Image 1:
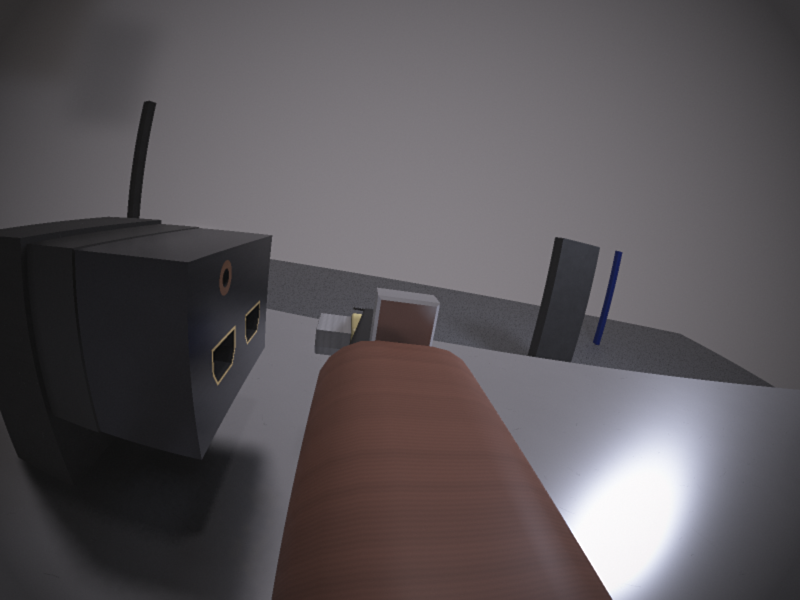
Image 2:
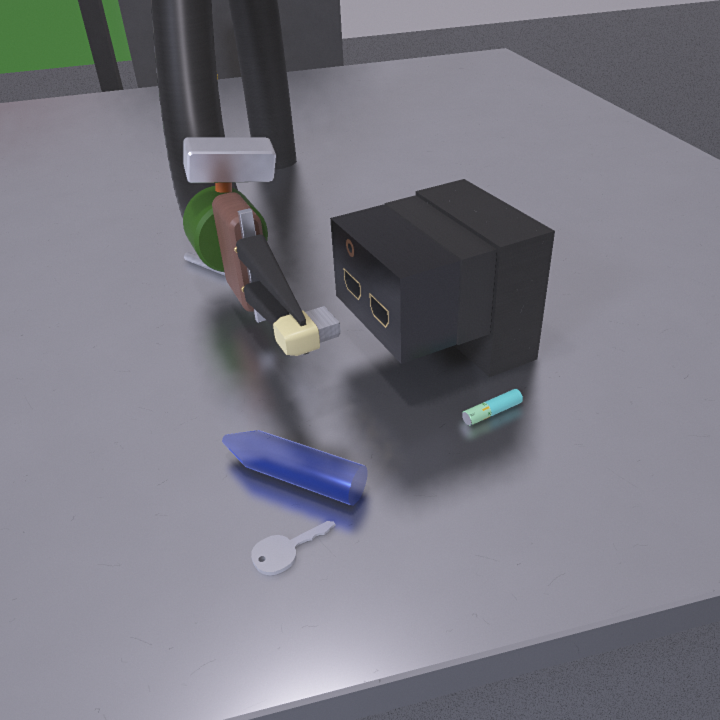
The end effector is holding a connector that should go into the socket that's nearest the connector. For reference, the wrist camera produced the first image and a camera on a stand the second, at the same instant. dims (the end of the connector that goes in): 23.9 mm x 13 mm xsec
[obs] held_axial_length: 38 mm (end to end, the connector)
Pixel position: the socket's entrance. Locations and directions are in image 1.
(252, 322)
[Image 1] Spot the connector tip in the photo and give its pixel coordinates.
(317, 333)
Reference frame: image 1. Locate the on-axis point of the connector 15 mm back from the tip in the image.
(349, 337)
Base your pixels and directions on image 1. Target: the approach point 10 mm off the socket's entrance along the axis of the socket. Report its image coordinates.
(272, 325)
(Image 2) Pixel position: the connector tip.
(332, 322)
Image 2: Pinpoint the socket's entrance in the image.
(379, 311)
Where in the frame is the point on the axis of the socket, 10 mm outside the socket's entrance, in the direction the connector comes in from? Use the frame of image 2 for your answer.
(365, 315)
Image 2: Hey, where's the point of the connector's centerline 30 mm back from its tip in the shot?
(291, 335)
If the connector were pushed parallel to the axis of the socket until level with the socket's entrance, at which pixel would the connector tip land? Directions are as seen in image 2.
(376, 308)
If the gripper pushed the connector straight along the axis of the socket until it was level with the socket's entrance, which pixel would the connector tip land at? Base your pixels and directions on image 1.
(250, 324)
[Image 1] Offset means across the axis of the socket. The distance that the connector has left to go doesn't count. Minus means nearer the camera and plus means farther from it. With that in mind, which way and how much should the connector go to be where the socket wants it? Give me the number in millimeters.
+4 mm
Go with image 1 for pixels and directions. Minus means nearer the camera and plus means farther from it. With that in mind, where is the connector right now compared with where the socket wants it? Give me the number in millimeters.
-4 mm
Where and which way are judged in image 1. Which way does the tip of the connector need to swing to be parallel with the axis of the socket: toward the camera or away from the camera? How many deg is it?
0°
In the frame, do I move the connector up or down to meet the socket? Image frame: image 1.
up
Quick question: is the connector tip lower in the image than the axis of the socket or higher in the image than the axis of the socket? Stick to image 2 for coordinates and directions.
higher
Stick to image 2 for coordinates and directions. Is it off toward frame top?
Yes
